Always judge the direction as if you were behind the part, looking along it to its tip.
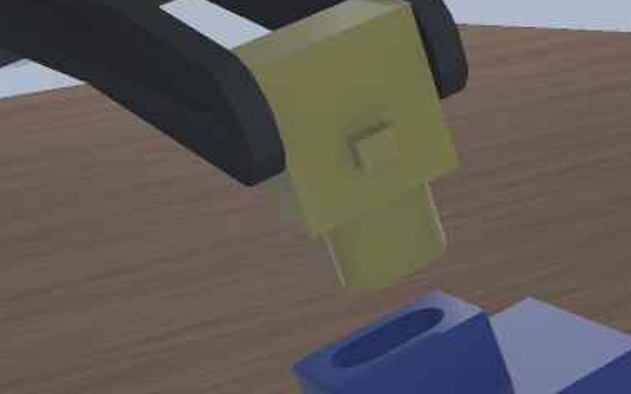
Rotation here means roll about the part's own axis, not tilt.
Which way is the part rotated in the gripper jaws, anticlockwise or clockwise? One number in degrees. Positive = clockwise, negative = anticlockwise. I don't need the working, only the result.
0
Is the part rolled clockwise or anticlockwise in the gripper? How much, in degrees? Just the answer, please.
0°
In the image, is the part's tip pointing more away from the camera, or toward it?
away
